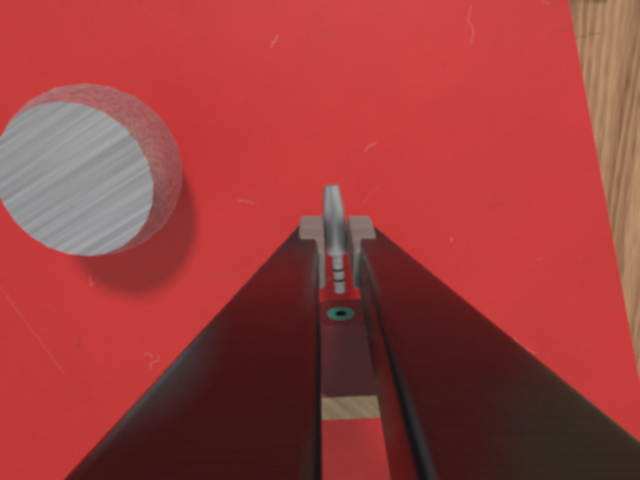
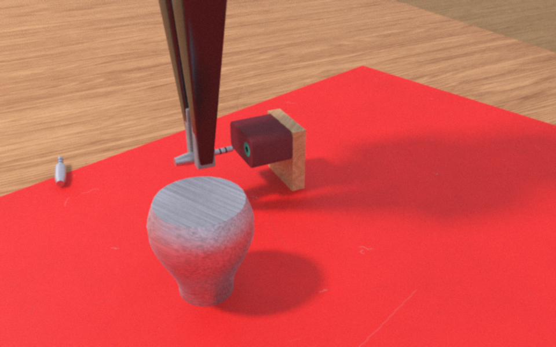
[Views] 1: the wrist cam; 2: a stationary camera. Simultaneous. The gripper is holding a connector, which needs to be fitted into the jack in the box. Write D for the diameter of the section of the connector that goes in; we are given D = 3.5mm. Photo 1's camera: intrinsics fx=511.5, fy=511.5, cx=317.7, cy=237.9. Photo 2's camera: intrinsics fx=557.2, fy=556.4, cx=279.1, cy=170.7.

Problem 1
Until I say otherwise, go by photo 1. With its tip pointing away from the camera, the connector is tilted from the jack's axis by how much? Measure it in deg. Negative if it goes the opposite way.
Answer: 0

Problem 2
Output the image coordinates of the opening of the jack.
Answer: [340, 313]

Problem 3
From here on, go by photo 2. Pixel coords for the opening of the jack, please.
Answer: [246, 149]

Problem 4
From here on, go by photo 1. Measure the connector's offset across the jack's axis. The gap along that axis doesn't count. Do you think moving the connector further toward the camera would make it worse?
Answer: Yes

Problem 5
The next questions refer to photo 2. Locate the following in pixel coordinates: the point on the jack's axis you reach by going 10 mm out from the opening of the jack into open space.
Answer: [231, 152]

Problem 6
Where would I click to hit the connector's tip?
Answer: [232, 148]

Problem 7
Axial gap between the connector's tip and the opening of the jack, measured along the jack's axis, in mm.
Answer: 9.0 mm

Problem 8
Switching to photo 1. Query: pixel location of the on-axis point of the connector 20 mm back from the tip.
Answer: [335, 233]

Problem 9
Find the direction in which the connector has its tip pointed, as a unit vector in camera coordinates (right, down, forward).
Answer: [0.09, 0.94, 0.33]

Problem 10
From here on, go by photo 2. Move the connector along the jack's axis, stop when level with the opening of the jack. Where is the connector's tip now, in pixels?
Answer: [246, 145]

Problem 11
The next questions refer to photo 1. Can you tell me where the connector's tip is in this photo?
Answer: [340, 292]

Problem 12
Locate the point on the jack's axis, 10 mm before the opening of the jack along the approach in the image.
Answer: [339, 285]

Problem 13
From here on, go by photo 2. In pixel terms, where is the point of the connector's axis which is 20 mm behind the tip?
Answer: [200, 156]

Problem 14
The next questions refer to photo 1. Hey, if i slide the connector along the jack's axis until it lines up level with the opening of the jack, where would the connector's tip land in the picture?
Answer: [341, 317]
